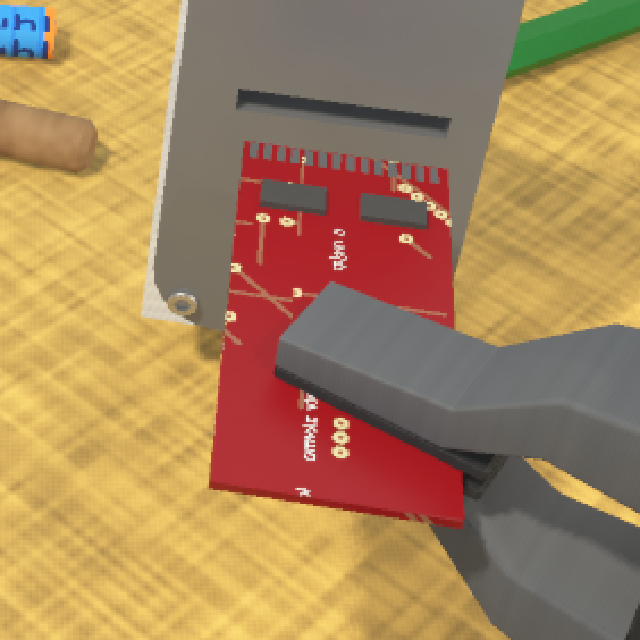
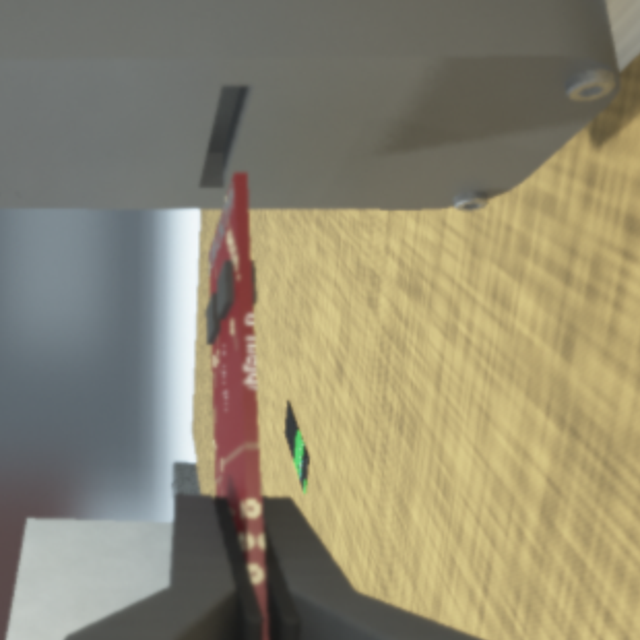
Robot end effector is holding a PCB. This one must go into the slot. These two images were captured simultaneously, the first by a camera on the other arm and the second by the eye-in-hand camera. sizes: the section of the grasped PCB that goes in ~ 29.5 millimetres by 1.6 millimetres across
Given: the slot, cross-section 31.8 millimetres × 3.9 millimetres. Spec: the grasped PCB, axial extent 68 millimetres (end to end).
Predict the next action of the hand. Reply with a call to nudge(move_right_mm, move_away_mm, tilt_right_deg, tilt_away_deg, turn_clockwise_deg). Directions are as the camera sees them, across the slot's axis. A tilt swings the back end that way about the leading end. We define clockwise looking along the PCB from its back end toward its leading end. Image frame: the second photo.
nudge(-0.1, 0.6, 0, 0, 0)
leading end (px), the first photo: (344, 158)
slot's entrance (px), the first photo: (342, 113)
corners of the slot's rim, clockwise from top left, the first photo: (238, 88), (451, 118), (446, 139), (235, 109)
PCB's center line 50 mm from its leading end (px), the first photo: (337, 397)
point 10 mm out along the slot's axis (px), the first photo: (340, 152)
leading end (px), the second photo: (225, 216)
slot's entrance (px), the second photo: (223, 142)
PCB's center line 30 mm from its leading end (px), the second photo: (233, 440)
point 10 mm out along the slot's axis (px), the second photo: (225, 209)
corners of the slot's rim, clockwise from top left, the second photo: (222, 85), (254, 85), (223, 187), (198, 187)
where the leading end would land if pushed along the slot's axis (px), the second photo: (223, 141)
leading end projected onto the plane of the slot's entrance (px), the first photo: (346, 114)
